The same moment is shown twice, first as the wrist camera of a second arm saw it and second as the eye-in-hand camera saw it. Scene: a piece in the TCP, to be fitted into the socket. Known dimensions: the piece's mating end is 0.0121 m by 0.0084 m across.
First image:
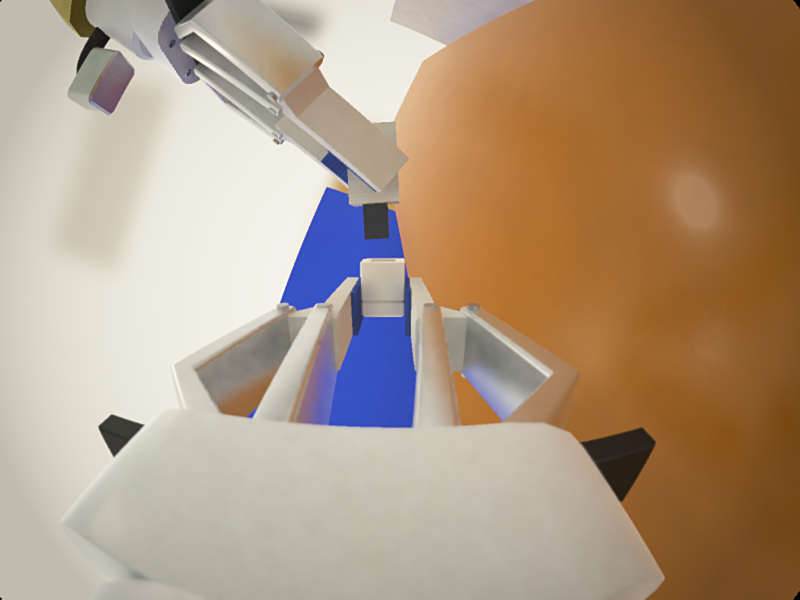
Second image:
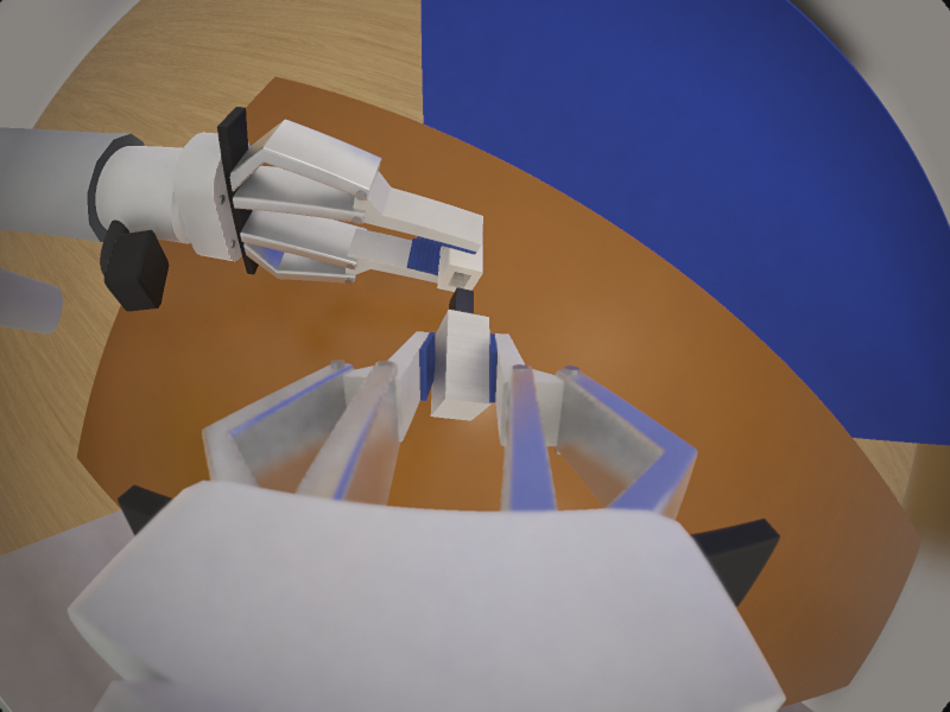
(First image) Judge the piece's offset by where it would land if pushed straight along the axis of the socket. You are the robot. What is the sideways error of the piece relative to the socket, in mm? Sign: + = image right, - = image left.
-3.0 mm
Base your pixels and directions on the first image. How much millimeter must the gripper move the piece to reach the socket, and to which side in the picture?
3.0 mm to the right
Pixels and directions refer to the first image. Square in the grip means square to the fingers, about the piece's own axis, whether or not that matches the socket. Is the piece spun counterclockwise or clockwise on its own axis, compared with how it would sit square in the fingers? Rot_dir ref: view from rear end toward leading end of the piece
clockwise
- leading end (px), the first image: (377, 238)
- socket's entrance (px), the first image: (383, 260)
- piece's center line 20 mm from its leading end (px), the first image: (375, 199)
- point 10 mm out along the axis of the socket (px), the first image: (383, 240)
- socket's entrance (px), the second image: (459, 280)
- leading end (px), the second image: (461, 295)
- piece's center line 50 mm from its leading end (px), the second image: (459, 393)
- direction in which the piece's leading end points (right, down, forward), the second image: [0.00, -0.89, 0.45]
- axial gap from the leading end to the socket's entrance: 0.0111 m
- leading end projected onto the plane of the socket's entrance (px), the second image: (461, 277)
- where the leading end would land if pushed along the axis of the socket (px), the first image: (377, 260)
